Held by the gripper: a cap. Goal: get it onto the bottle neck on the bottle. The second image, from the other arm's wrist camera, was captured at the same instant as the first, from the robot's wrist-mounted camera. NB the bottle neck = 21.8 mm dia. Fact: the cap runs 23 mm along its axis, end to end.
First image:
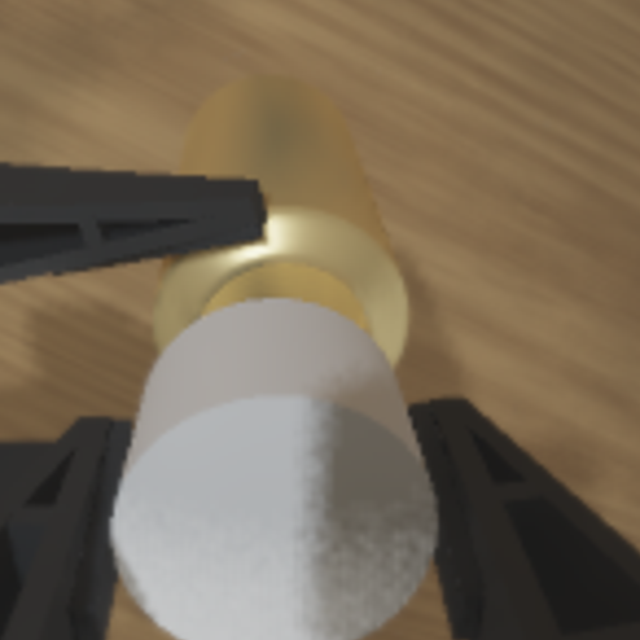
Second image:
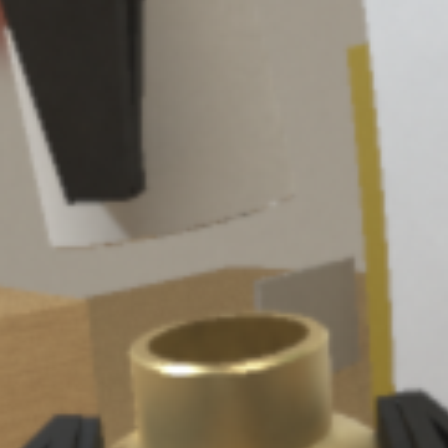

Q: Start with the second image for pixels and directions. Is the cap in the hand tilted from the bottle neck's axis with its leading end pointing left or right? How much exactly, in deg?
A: 6 degrees right

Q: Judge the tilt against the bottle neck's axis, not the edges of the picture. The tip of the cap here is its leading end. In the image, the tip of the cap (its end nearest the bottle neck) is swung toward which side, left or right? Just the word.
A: right
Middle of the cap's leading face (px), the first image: [271, 418]
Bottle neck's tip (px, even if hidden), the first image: [285, 385]
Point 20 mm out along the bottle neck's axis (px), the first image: [292, 485]
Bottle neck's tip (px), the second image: [228, 337]
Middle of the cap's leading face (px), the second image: [173, 218]
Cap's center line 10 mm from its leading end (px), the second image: [153, 127]
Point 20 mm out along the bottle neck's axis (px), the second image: [211, 156]
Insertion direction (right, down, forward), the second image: [0.11, 0.99, -0.03]
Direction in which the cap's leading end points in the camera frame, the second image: [0.21, 0.97, -0.07]
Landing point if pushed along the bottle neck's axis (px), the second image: [185, 343]
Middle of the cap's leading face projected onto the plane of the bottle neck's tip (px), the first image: [268, 353]

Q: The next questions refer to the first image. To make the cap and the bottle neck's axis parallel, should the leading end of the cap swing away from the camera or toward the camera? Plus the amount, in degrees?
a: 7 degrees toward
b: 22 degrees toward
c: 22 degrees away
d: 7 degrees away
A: a

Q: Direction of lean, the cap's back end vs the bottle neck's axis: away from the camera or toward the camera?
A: Toward
